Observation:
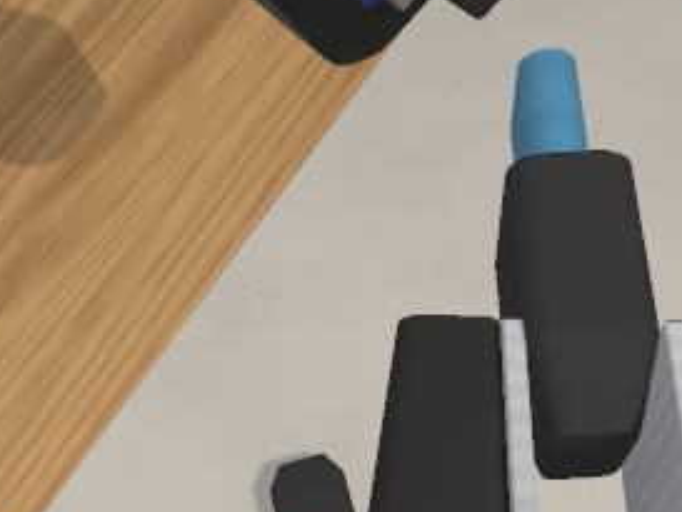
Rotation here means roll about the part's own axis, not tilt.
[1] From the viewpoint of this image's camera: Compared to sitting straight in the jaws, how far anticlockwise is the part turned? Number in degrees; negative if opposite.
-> 3
